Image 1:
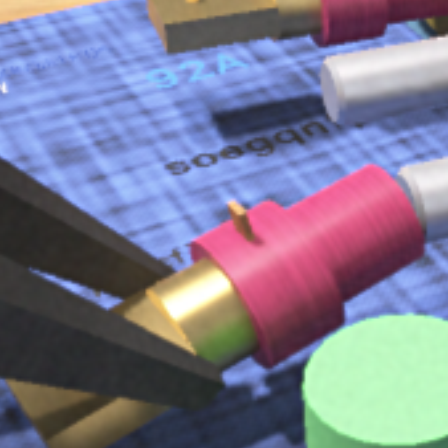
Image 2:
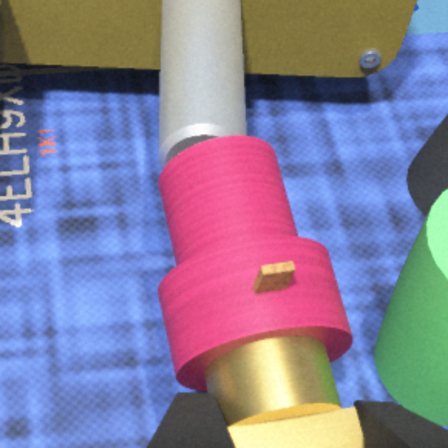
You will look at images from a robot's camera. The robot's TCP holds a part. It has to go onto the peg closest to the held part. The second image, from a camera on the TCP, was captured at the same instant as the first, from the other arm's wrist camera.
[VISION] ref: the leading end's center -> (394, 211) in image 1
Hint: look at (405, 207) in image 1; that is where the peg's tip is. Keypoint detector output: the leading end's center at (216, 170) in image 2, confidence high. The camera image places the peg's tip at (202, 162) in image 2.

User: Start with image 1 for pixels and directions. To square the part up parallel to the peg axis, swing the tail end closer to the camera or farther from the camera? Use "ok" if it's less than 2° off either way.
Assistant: Farther
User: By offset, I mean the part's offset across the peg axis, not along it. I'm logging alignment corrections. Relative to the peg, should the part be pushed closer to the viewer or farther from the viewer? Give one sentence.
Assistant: It should be pushed farther from the viewer.
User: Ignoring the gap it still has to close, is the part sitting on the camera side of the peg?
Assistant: Yes
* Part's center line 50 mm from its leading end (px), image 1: (140, 356)
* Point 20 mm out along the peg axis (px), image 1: (298, 231)
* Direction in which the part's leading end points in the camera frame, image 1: [0.77, -0.46, 0.45]
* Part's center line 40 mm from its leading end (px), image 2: (274, 402)
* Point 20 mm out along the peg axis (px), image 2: (203, 258)
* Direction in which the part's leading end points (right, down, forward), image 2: [-0.17, -0.93, 0.33]
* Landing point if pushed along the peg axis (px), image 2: (216, 158)
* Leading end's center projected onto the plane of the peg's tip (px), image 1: (409, 208)
